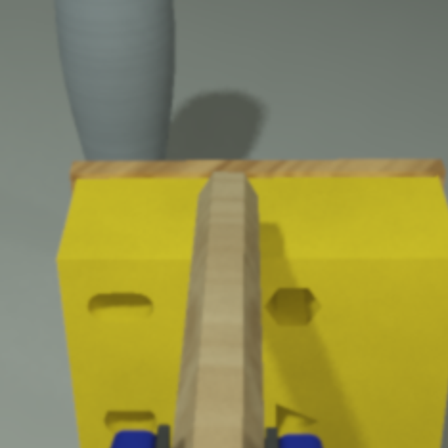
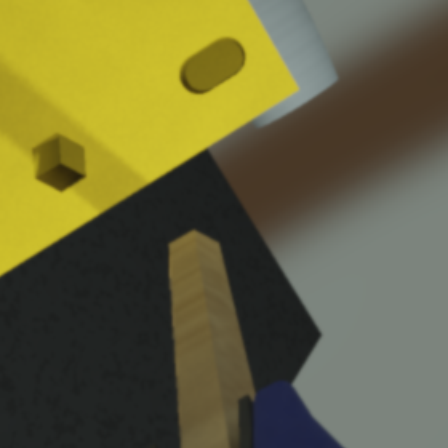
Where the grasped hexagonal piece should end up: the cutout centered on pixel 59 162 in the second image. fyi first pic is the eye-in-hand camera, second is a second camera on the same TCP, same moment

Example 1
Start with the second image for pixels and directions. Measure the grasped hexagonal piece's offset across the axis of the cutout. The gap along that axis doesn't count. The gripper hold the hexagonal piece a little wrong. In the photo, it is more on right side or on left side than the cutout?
Right side

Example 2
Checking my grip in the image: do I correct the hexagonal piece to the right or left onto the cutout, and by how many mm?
Left, 27 mm

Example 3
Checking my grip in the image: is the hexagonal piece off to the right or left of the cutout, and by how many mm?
Right, 27 mm

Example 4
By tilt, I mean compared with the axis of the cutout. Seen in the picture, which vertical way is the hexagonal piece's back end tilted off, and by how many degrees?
Down, 7.4°

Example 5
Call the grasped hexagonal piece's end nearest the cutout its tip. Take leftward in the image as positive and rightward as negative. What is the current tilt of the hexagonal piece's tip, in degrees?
5.2°

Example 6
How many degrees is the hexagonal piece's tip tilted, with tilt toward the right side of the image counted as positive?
-5.2°

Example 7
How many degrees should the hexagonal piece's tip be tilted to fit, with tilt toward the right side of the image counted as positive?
5.2°

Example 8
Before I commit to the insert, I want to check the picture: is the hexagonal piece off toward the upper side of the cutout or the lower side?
It's off toward the lower side in the picture.

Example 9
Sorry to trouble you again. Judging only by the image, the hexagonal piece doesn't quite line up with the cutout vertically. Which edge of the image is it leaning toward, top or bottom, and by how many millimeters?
Bottom, 19 mm

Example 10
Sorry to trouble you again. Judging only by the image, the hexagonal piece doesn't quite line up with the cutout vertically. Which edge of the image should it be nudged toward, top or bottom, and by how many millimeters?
Top, 19 mm
